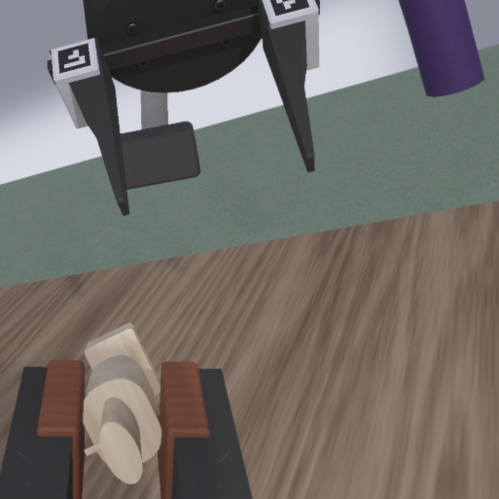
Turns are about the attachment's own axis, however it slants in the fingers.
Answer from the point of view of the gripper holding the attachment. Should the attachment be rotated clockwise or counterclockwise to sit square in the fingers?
clockwise
